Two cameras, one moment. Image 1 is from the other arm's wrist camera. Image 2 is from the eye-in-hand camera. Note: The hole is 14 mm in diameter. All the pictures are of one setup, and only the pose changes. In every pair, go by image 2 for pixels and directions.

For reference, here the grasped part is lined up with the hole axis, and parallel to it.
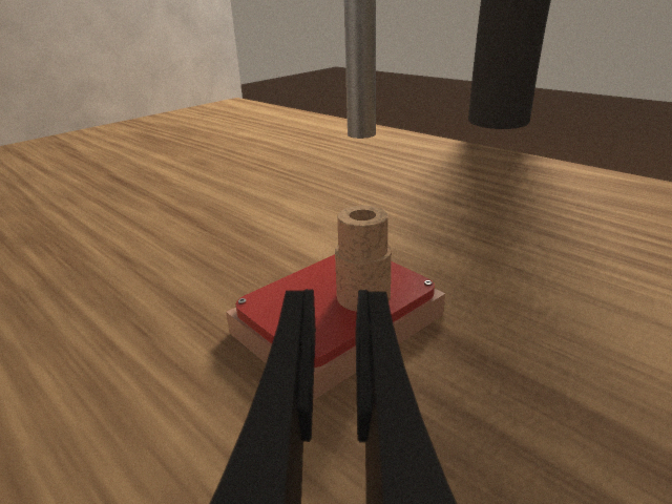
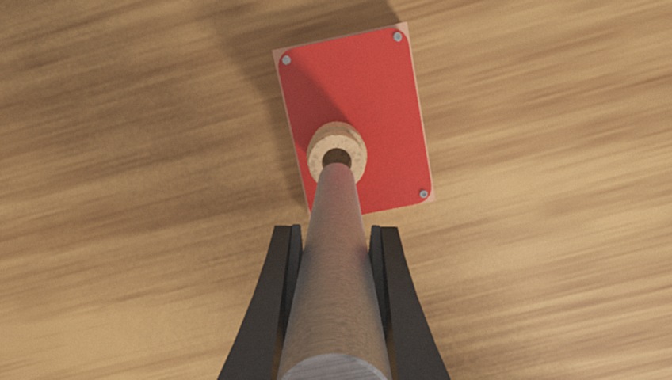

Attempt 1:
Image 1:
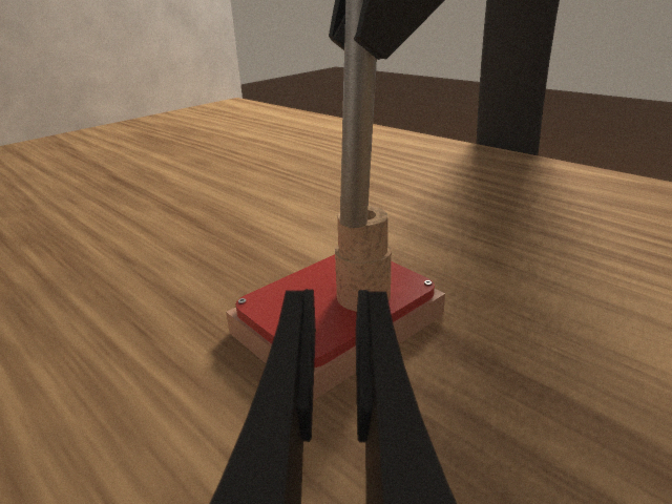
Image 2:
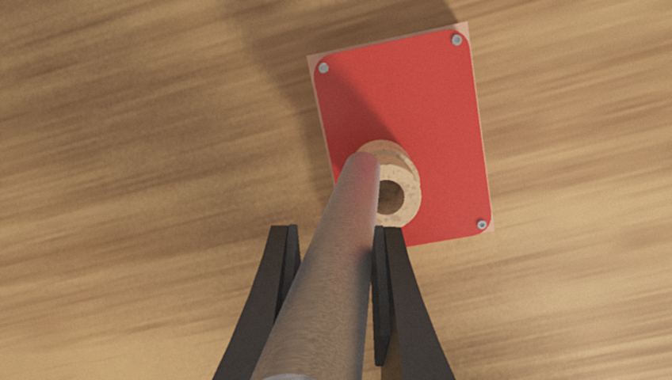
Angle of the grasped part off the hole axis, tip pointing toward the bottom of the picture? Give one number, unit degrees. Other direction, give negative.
-1.8
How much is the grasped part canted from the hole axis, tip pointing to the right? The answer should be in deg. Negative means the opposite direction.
3.5
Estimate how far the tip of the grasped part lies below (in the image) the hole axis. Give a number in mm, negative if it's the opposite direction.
-11
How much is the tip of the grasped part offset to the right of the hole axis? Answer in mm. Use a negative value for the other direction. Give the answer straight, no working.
-9
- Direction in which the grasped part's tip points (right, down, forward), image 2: [0.11, -0.27, 0.96]
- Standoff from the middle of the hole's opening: 3 mm

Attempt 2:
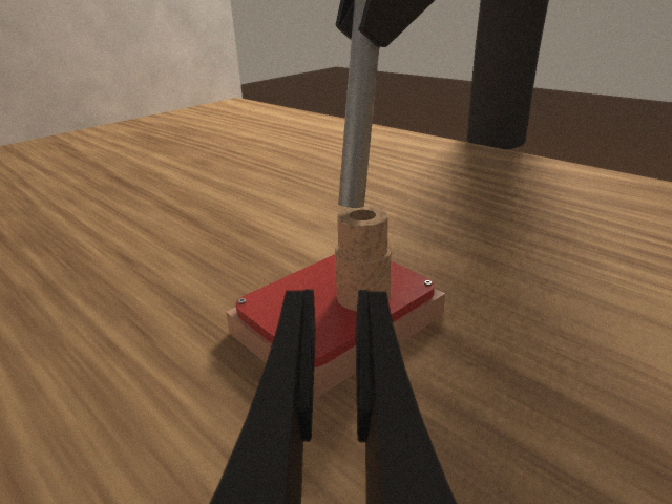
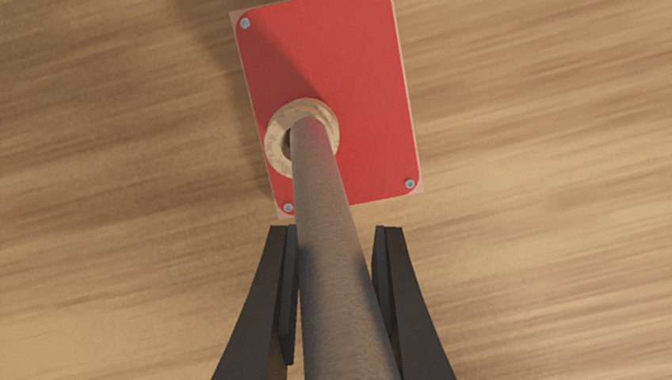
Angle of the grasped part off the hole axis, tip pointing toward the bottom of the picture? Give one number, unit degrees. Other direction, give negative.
-11.3
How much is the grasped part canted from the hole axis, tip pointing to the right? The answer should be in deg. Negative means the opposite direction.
-6.4
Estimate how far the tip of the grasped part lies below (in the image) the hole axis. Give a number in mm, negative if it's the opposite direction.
-4
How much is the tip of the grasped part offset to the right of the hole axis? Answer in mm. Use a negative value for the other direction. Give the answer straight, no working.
4
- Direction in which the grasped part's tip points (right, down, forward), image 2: [-0.11, -0.42, 0.90]
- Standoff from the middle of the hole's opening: 5 mm

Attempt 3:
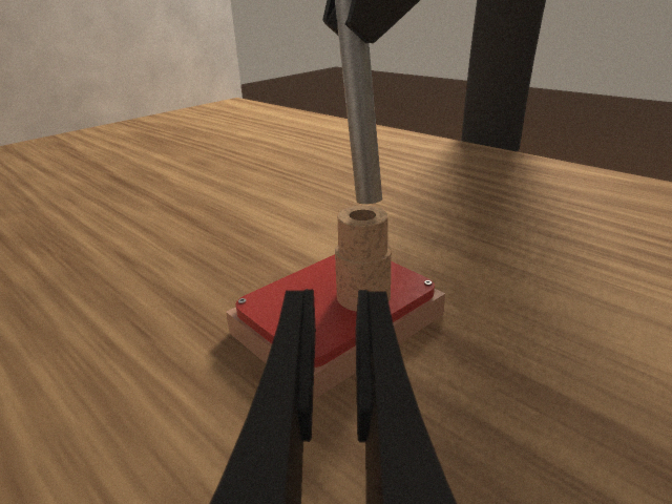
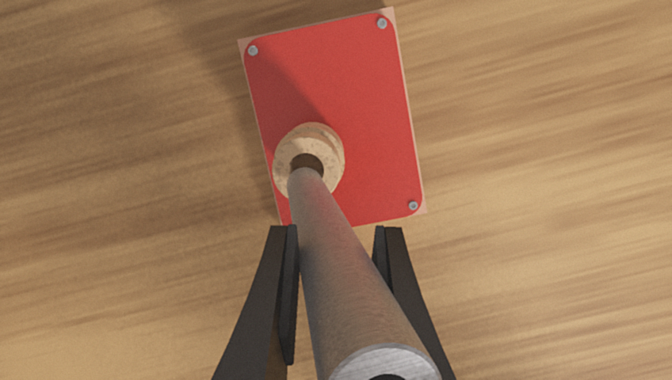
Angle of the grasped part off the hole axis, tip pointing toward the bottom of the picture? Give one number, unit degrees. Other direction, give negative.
0.9
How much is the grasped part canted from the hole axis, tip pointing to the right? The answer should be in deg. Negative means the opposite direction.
-7.9
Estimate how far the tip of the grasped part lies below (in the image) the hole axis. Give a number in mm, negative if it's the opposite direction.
4
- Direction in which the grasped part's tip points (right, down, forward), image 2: [-0.13, -0.20, 0.97]
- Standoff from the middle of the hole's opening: 7 mm

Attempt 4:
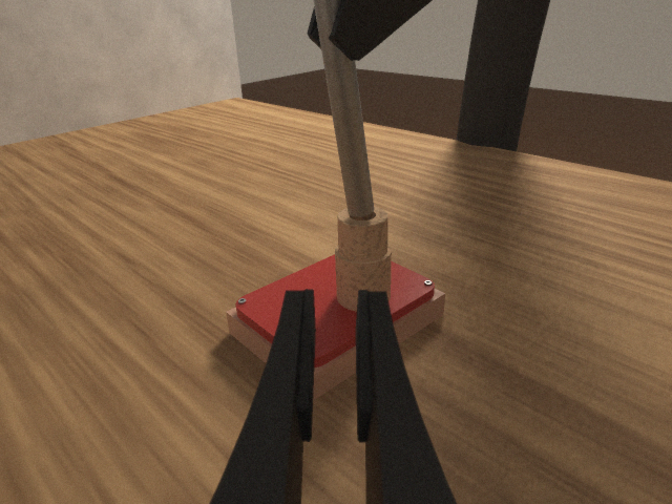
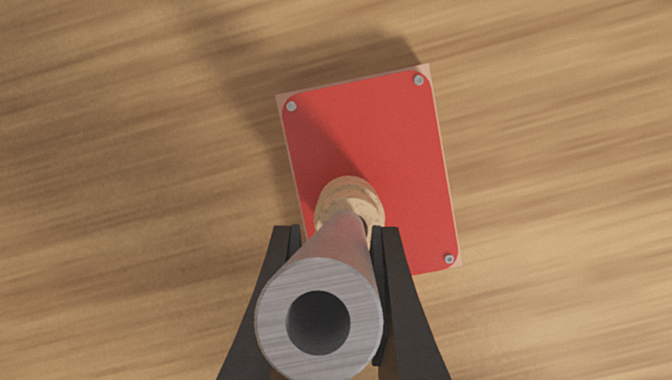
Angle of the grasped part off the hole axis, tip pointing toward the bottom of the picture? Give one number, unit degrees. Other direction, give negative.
8.8
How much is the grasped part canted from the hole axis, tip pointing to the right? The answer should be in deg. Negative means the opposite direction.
1.6
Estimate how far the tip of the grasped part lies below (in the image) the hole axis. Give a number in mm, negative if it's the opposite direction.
-2
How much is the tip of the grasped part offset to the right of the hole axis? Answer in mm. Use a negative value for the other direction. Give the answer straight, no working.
-2
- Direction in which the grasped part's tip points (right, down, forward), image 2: [0.04, 0.00, 1.00]
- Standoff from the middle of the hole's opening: 4 mm
